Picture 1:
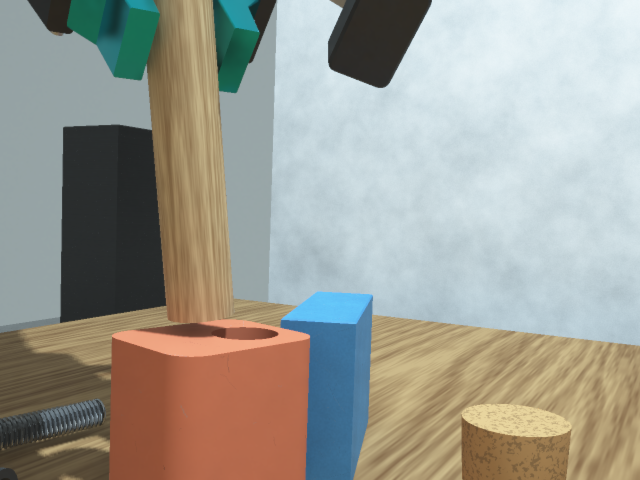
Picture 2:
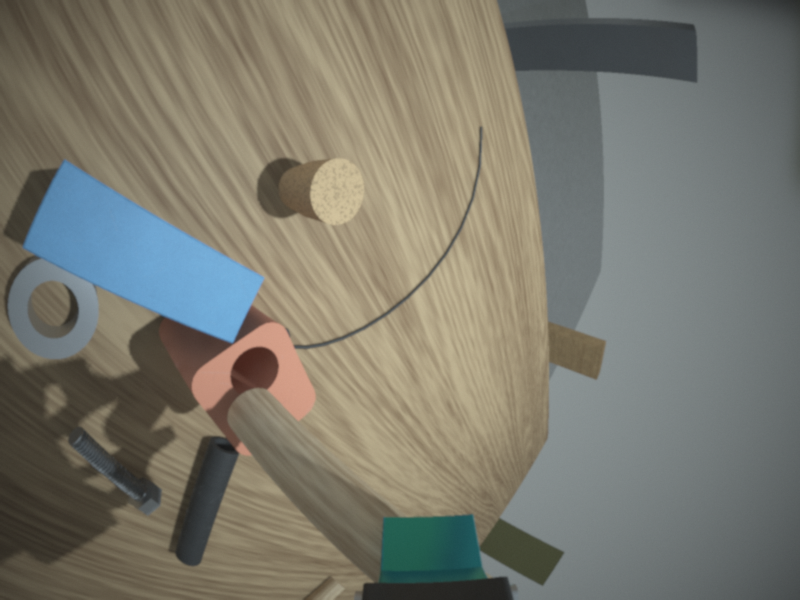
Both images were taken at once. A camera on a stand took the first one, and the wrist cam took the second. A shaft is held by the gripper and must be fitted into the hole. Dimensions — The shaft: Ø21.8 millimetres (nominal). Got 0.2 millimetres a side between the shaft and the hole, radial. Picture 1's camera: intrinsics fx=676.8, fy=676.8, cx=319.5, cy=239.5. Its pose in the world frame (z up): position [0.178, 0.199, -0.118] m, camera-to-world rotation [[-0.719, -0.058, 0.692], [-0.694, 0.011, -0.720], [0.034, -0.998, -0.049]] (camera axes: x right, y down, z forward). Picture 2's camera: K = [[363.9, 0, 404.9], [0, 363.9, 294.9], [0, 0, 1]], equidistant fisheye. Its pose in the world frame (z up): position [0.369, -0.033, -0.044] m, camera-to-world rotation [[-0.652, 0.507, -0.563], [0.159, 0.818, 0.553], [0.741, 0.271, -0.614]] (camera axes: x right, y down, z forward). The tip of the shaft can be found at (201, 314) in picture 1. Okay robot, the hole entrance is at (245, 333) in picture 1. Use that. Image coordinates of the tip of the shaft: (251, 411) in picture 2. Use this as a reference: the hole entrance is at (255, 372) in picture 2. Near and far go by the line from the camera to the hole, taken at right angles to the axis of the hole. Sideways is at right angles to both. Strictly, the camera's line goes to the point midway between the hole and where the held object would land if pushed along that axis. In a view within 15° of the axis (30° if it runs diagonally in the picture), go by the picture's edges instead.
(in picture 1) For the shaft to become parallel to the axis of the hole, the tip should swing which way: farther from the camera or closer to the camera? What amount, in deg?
3 degrees closer

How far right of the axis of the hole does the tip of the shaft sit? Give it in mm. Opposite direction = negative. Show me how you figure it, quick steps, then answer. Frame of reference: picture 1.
Tip at (201, 314), hole at (245, 333)
Gap along the axis ≈ 5.6 mm
Pushed straight in, it lands at (200, 331)
Its miss has a component of 44.3 px left
Scale that way ≈ 3.07 px/mm
Offset = 44.3 / 3.07 = 14.4 mm
Final answer: -14.4

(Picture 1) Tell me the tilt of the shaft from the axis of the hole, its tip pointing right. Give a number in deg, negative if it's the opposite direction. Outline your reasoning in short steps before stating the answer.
Tip at (201, 314)
50 mm back along its center line: (189, 162)
If it were straight, that would be at (205, 162)
The difference has a component of 15.1 px left
At about 3.15 px/mm, that's 15.1 / 3.15 = 4.8 mm
Its tail end leans asin(4.8 / 50) = 6° that way, so its tip points right
Final answer: 6

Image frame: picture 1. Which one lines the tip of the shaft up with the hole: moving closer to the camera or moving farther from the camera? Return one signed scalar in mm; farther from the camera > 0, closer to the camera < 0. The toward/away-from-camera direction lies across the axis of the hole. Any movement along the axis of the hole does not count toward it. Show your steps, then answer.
Picture 1: tip at (201, 314), hole at (245, 333)
Picture 2: tip at (251, 411), hole at (255, 372)
Let g be the gap along the axis, d the offset away from picture 1's camera, and s the offset to the right in picture 1
s ≈ -14.5 mm
In picture 1 it looks 5.8 mm out along the axis: 0.98 g + 0.19 d + 0.01 s = 5.8
In picture 2 it looks 9.3 mm out along the axis: 0.61 g - 0.62 d - 0.49 s = 9.3
Solving: g = 5.7 mm, d = 2.0 mm
Final answer: -2.0
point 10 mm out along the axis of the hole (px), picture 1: (245, 303)
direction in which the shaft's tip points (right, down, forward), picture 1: [0.05, 0.99, 0.12]
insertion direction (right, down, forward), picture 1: [-0.03, 1.00, 0.05]
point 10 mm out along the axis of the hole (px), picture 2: (267, 383)
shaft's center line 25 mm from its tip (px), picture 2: (286, 450)
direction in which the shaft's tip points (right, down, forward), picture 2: [-0.75, -0.37, 0.56]
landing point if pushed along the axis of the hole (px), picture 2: (245, 404)

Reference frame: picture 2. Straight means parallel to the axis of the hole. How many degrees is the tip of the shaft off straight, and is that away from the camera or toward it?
6°, toward the camera

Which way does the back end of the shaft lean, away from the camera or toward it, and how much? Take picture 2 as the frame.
Away from the camera, 6 degrees.
